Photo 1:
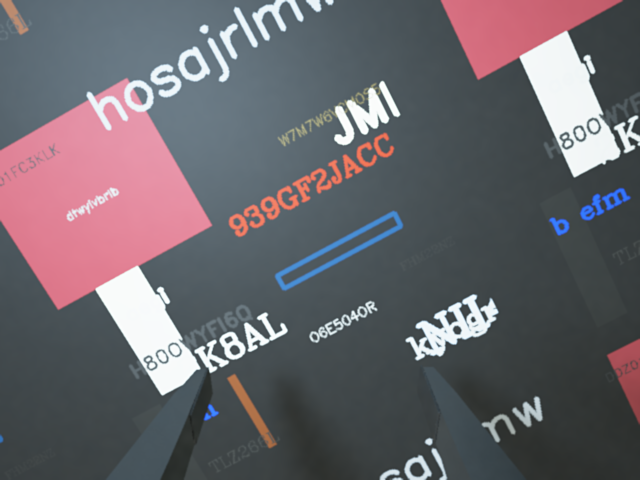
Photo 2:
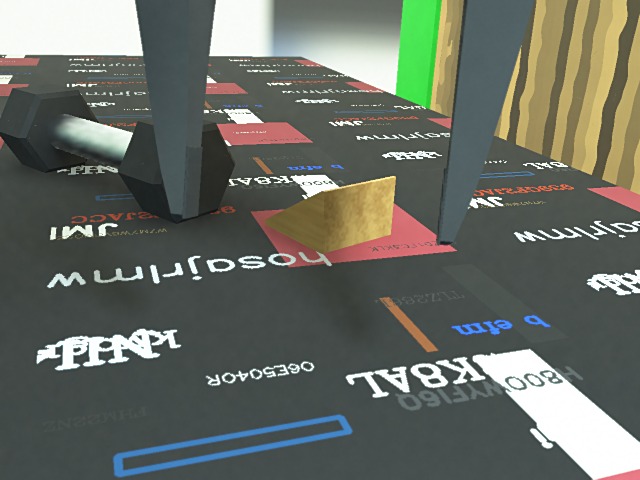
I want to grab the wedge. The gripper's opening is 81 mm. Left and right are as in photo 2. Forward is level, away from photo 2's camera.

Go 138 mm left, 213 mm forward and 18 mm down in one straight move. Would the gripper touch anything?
Yes.
